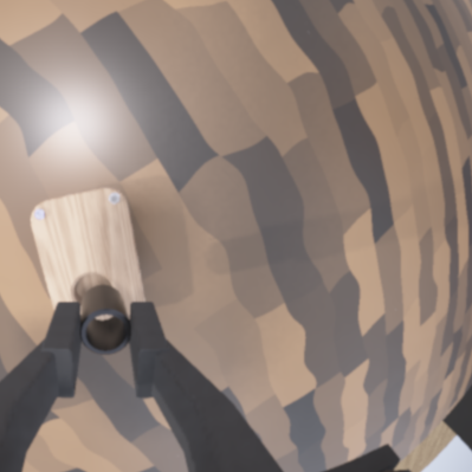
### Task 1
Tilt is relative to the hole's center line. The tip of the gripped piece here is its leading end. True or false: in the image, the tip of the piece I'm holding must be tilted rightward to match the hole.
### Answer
True
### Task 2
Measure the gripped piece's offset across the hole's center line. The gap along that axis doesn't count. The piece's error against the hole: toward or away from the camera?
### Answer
Toward
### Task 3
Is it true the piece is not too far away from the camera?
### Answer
Yes
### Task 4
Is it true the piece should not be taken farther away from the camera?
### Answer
No
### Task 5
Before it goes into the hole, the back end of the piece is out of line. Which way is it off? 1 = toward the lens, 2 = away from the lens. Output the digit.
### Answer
1
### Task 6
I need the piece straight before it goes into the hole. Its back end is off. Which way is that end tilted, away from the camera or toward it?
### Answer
Toward the camera.
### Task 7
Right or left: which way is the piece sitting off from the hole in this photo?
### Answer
right
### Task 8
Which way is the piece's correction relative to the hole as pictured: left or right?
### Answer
Left
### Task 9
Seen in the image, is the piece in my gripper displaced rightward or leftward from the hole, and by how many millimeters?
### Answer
Rightward, 4.5 mm
